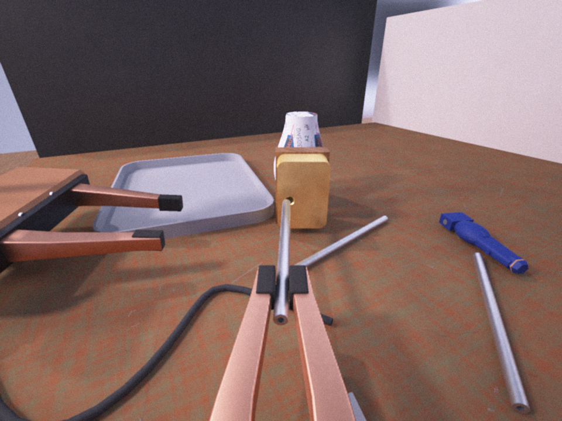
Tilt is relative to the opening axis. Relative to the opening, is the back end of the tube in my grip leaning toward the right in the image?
No
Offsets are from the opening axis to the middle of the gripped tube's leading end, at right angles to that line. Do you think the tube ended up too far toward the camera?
Yes
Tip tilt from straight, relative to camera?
2° away from the camera.
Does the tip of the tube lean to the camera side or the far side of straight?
It leans to the far side, by 2°.
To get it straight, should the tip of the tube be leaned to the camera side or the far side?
Lean it 2° to the camera side.
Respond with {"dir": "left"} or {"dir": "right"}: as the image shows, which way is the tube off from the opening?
{"dir": "left"}
